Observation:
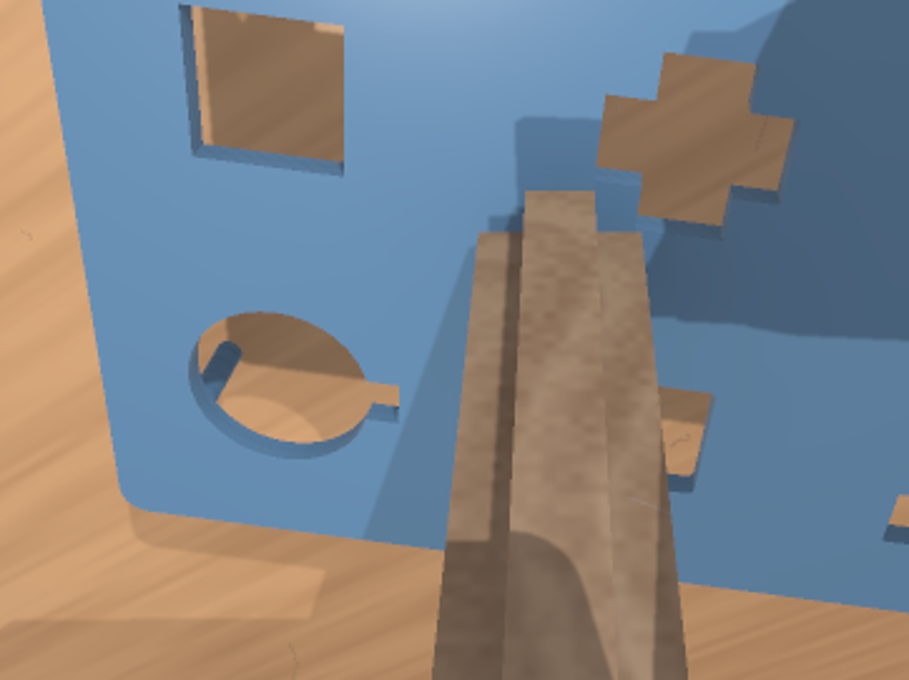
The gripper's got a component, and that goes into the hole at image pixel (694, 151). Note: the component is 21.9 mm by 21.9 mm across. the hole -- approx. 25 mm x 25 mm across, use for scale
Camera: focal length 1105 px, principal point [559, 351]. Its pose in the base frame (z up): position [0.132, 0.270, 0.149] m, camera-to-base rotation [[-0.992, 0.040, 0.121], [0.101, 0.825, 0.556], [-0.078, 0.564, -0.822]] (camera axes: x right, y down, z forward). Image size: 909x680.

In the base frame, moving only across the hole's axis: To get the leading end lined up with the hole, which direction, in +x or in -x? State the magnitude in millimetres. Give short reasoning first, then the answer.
Move right ≈ 17.0 mm, along [-0.99, 0.12, 0.00]
Move away from the camera ≈ -15.8 mm, along [0.12, 0.99, 0.00]
x: 17.0 × -0.99 + -15.8 × 0.12 = -18.7 mm
Answer: 18.7 mm -x
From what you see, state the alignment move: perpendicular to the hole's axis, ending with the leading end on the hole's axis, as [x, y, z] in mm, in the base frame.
[-18.9, -13.6, 0.0]
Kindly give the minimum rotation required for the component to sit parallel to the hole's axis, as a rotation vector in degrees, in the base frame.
[5, 4, 0]
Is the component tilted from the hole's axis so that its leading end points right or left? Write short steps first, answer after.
Leading end at [559, 259]
50 mm back along its center line: [559, 537]
If it were straight, that would be at [520, 508]
The difference has a component of 39.4 px right
At about 9.91 px/mm, that's 39.4 / 9.91 = 4.0 mm
Its tail end leans asin(4.0 / 50) = 5° that way, so its leading end points left
Answer: Left
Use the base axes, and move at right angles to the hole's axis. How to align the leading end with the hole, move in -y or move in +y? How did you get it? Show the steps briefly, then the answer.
Move right ≈ 17.0 mm, along [-0.99, 0.12, 0.00]
Move away from the camera ≈ -15.8 mm, along [0.12, 0.99, 0.00]
y: 17.0 × 0.12 + -15.8 × 0.99 = -13.6 mm
Answer: -y
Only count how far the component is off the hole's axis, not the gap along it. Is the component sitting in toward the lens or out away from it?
out
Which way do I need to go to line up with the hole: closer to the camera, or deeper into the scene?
Closer to the camera.
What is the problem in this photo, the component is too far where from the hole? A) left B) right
A
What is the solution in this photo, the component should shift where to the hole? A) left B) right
B
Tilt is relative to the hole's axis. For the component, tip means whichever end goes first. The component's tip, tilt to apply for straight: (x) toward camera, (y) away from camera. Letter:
y
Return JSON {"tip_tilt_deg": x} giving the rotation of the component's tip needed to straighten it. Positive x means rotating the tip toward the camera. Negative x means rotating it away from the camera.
{"tip_tilt_deg": -4}
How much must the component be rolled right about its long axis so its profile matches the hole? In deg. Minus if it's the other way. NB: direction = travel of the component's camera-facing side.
6
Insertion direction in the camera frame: [0.08, -0.56, 0.82]
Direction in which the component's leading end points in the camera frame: [0.00, -0.63, 0.78]
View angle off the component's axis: 34°
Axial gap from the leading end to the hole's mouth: 2.8 mm
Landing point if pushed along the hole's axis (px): [561, 249]
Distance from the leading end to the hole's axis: 23.2 mm
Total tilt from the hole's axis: 6°
